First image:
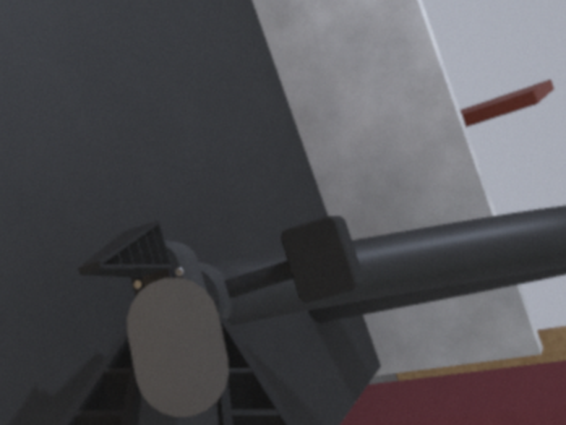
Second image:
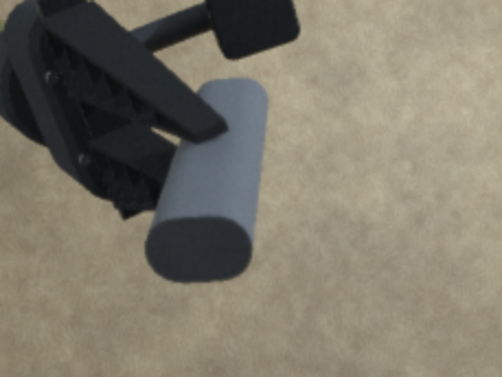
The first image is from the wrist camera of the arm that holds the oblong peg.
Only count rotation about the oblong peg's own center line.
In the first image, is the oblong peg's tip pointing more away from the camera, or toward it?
Away

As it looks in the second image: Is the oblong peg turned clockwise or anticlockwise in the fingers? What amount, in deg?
Clockwise, 12°

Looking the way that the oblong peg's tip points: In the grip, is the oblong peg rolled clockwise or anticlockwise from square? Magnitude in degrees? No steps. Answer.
Anticlockwise, 12°

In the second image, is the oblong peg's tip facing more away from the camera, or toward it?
Toward
